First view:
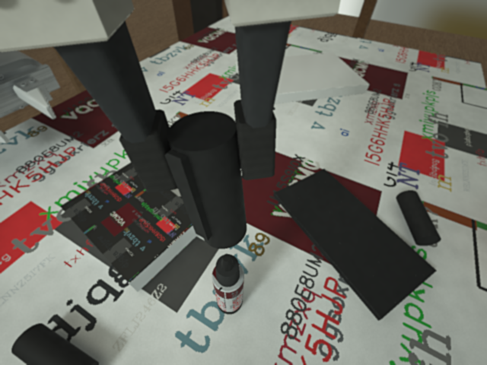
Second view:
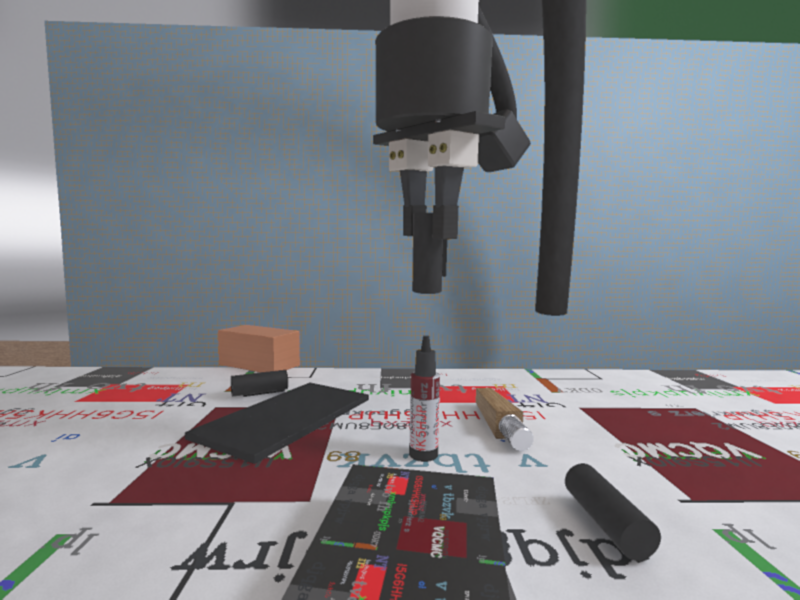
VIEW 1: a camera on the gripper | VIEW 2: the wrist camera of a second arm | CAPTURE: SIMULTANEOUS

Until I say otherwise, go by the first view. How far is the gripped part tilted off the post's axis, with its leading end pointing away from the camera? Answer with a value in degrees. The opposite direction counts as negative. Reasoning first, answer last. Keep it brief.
Leading end at [224, 228]
30 mm back along its center line: [212, 176]
If it were straight, that would be at [220, 180]
The difference has a component of 5.1 px farther from the camera
At about 2.41 px/mm, that's 5.1 / 2.41 = 2.1 mm
Its tail end leans asin(2.1 / 30) = 4° that way, so its leading end points closer to the camera
Answer: -4
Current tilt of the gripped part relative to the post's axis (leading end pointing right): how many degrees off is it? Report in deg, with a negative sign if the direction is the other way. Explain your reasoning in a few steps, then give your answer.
Leading end at [224, 228]
30 mm back along its center line: [212, 176]
If it were straight, that would be at [220, 180]
The difference has a component of 8.1 px left
At about 3.23 px/mm, that's 8.1 / 3.23 = 2.5 mm
Its tail end leans asin(2.5 / 30) = 5° that way, so its leading end points right
Answer: 5
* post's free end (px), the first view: [226, 257]
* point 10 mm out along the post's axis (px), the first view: [226, 248]
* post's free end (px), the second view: [426, 336]
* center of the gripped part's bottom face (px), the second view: [426, 291]
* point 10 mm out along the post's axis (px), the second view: [426, 320]
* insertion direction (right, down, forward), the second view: [-0.01, 0.99, 0.11]
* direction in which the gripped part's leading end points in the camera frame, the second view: [-0.01, 0.98, 0.22]
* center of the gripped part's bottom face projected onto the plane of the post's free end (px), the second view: [425, 336]
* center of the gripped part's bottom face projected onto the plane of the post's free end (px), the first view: [226, 257]
